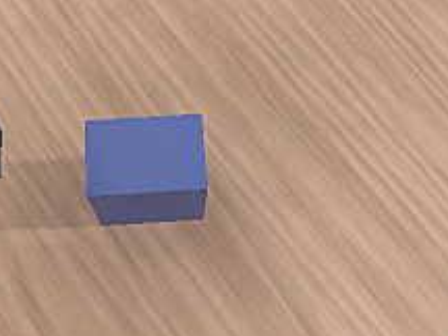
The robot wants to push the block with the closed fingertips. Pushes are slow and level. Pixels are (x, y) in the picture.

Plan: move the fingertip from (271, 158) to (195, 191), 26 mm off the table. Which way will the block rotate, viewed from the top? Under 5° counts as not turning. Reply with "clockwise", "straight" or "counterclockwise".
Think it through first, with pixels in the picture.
In the picture, it goes mostly left.
The center of mass is at (148, 173). Projected to the push's height, it's at (146, 162).
The push's line passes below the center of mass.
Pushing left, below the center of mass, turns it clockwise.
Answer: clockwise
